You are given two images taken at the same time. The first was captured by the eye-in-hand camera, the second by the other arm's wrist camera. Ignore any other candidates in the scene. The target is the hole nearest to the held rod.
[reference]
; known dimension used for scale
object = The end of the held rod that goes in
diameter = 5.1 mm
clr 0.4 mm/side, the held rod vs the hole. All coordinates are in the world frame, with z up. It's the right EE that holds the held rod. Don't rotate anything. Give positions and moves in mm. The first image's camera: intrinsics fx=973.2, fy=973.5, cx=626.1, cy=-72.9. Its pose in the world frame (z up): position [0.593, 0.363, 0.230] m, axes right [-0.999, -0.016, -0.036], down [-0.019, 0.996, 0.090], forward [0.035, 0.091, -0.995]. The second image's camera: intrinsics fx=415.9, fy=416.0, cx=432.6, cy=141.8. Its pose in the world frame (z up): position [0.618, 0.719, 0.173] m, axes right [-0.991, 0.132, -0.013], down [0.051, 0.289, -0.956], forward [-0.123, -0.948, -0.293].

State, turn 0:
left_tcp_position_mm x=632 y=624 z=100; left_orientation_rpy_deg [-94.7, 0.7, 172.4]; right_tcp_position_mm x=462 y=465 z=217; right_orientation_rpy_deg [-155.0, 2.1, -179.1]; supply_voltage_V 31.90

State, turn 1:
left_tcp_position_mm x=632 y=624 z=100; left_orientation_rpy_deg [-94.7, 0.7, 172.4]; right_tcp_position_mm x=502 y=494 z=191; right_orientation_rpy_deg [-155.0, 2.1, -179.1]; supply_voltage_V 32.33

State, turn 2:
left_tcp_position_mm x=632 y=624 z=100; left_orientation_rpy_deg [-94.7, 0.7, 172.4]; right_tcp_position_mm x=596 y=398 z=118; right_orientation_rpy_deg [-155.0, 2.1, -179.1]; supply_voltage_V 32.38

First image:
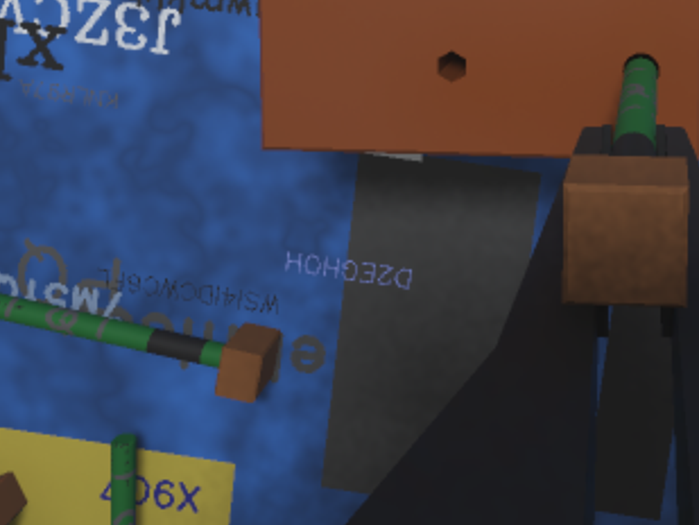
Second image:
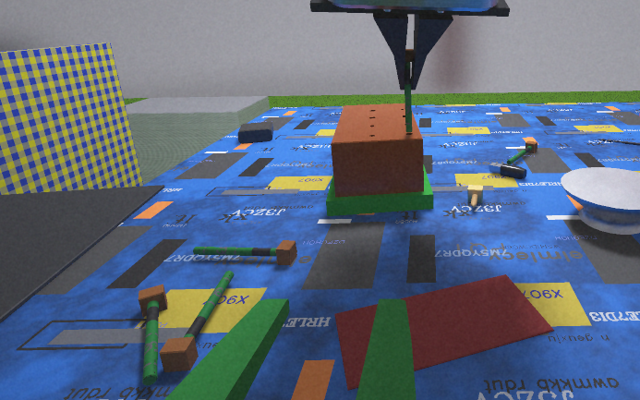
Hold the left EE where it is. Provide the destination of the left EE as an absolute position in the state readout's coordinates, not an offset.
x=632 y=624 z=100

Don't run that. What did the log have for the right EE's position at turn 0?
x=462 y=465 z=217
